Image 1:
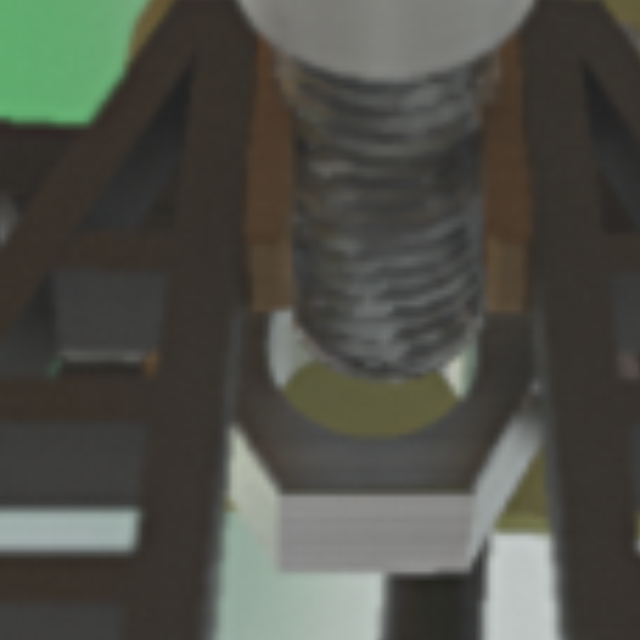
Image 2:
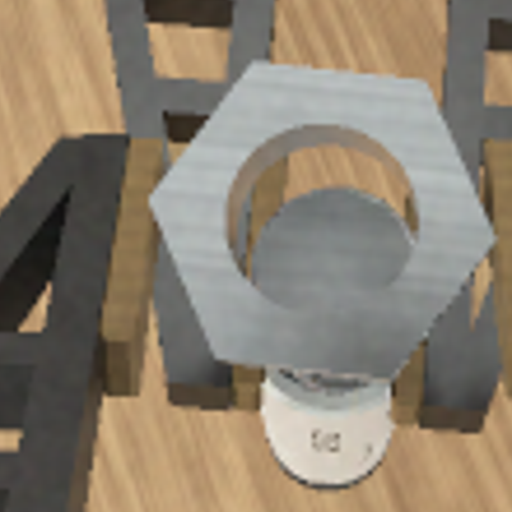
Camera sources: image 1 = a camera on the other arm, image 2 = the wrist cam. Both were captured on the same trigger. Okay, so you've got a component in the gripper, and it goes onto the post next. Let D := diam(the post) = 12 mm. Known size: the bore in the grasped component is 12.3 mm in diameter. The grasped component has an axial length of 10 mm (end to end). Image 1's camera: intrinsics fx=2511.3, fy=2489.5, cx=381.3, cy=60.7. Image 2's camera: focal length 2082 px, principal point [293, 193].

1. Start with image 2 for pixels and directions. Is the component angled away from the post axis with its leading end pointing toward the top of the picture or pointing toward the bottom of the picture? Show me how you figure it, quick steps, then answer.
Leading end at [326, 233]
10 mm back along its center line: [321, 219]
If it were straight, that would be at [327, 205]
The difference has a component of 13.5 px toward the bottom of the picture
At about 15.37 px/mm, that's 13.5 / 15.37 = 0.9 mm
Its back end leans asin(0.9 / 10) = 5° that way, so its leading end points toward the top of the picture
So: up
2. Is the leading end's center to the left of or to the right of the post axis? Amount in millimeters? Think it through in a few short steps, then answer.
Leading end at [326, 233], post at [335, 268]
Gap along the axis ≈ 1.2 mm
Pushed straight on, it lands at [326, 236]
Its miss has a component of 8.0 px to the left
Scale that way ≈ 14.61 px/mm
Offset = 8.0 / 14.61 = 0.5 mm
So: left, 0.5 mm
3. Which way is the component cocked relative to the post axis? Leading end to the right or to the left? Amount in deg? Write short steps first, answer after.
Leading end at [326, 233]
10 mm back along its center line: [321, 219]
If it were straight, that would be at [327, 205]
The difference has a component of 6.0 px to the left
At about 15.8 px/mm, that's 6.0 / 15.8 = 0.4 mm
Its back end leans asin(0.4 / 10) = 2° that way, so its leading end points to the right
So: right, 2 deg
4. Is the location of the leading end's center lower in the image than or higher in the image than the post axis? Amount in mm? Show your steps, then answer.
Leading end at [326, 233], post at [335, 268]
Gap along the axis ≈ 1.2 mm
Pushed straight on, it lands at [326, 236]
Its miss has a component of 31.2 px toward the top of the picture
Scale that way ≈ 14.26 px/mm
Offset = 31.2 / 14.26 = 2.2 mm
So: higher, 2.2 mm
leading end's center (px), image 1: [373, 345]
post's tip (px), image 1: [385, 304]
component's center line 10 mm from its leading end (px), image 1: [368, 428]
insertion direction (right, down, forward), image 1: [0.00, -0.67, -0.74]
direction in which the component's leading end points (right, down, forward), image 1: [0.03, -0.60, -0.80]
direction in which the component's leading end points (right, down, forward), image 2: [0.05, 0.11, 0.99]
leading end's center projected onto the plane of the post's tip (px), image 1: [372, 333]
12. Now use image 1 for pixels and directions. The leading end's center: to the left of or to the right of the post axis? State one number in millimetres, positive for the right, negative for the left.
-0.8
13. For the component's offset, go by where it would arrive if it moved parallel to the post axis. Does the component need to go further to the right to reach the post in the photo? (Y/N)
Y
